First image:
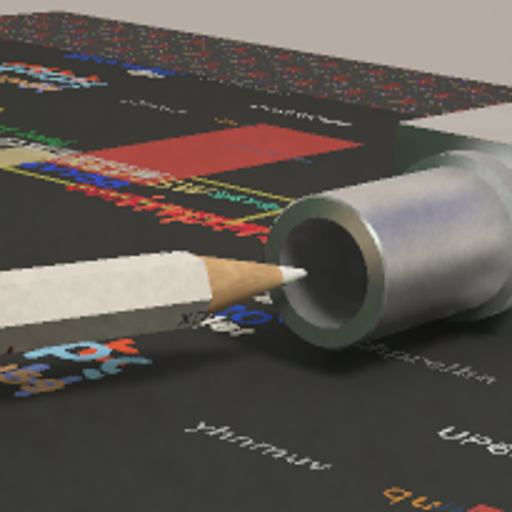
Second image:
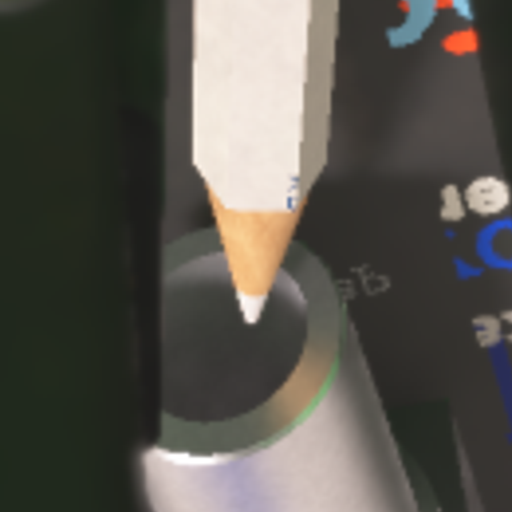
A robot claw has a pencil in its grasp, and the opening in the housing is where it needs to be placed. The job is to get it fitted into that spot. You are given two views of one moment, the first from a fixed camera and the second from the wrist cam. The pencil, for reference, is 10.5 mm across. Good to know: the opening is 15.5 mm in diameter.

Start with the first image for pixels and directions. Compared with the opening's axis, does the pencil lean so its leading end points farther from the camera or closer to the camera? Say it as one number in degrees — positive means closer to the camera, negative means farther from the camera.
15
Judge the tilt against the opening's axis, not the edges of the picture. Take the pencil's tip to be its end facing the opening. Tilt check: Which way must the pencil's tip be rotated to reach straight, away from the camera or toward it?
The tip must be rotated 15° away from the camera.
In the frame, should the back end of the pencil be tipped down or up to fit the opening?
down
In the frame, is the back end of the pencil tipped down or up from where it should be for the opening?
up
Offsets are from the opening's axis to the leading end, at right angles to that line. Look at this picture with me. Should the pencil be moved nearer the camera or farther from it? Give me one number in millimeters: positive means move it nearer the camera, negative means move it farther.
+3.0 mm
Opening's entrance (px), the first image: (322, 272)
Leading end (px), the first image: (303, 273)
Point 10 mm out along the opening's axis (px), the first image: (278, 284)
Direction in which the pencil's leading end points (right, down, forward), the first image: [0.83, -0.06, 0.56]
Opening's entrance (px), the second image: (217, 333)
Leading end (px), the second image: (251, 317)
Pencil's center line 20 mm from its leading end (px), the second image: (259, 151)
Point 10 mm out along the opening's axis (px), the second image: (186, 257)
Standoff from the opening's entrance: 0.3 mm
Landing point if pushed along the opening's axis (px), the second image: (252, 319)
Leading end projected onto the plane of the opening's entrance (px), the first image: (305, 272)
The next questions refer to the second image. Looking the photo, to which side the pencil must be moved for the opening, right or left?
Left
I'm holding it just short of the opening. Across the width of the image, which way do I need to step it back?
To the left.
